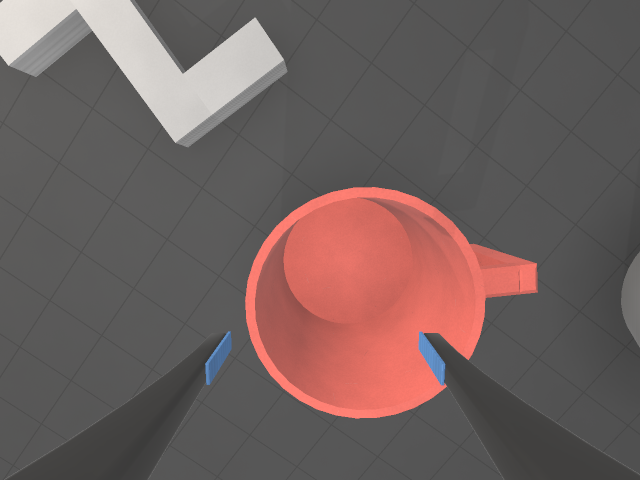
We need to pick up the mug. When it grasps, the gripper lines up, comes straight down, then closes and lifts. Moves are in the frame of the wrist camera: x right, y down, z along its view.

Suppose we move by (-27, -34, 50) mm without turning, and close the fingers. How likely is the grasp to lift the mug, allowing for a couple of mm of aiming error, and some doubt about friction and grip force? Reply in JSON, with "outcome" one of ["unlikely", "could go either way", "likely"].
{"outcome": "likely"}

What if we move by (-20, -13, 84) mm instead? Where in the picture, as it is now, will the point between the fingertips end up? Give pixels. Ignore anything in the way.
(289, 276)

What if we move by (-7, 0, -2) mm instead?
(304, 341)

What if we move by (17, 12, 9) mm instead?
(369, 366)

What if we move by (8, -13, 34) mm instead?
(340, 287)

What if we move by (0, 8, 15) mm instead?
(323, 349)

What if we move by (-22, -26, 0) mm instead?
(261, 265)

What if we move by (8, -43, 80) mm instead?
(336, 224)

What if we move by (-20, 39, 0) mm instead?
(265, 454)
